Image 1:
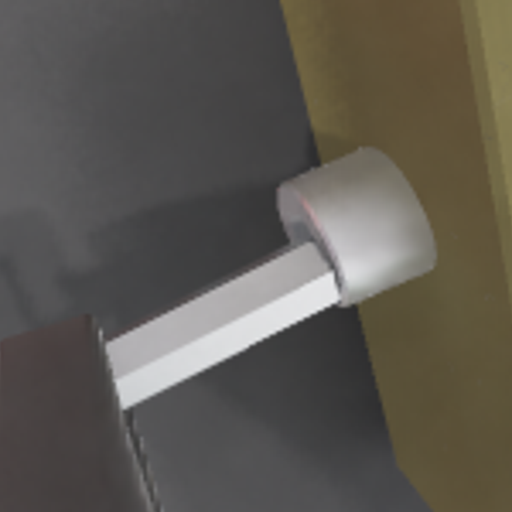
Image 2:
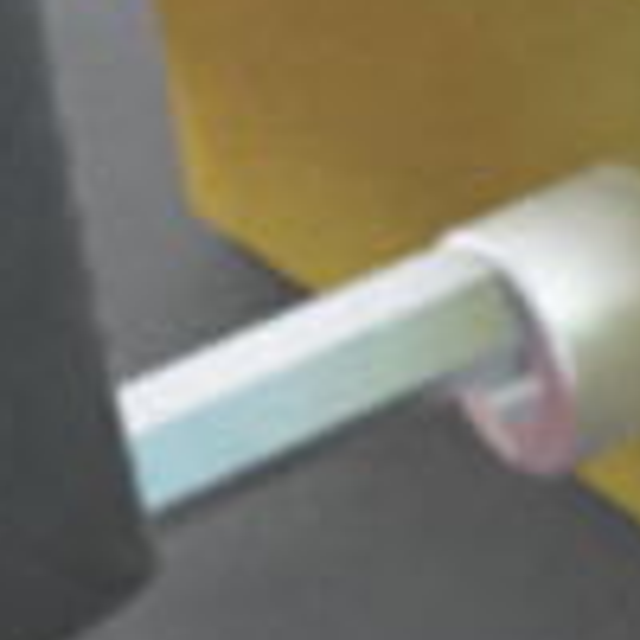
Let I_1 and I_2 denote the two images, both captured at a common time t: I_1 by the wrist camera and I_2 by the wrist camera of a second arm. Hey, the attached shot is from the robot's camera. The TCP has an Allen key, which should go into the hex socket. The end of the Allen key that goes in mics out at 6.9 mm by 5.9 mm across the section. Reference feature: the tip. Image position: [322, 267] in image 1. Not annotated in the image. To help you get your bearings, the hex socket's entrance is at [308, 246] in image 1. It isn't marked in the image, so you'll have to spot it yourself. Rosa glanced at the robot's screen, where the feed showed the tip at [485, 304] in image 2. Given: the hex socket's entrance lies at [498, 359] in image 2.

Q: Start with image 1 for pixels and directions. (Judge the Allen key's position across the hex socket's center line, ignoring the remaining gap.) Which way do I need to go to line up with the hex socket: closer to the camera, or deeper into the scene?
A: Deeper into the scene.
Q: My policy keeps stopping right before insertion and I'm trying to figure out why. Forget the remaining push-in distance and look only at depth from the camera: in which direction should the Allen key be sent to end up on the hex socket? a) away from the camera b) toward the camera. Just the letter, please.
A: a
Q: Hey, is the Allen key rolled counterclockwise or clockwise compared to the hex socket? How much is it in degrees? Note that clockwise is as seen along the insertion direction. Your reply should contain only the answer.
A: 1° clockwise
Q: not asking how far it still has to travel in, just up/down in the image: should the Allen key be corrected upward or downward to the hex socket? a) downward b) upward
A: b
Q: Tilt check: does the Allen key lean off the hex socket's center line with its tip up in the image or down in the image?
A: Up
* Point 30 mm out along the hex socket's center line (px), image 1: [21, 369]
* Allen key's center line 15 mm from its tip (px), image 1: [179, 339]
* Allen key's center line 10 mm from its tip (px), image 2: [304, 388]
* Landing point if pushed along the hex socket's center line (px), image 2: [491, 302]
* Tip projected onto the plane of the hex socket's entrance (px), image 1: [325, 265]
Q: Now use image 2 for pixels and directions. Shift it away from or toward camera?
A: Away
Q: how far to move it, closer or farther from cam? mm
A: farther, 2 mm
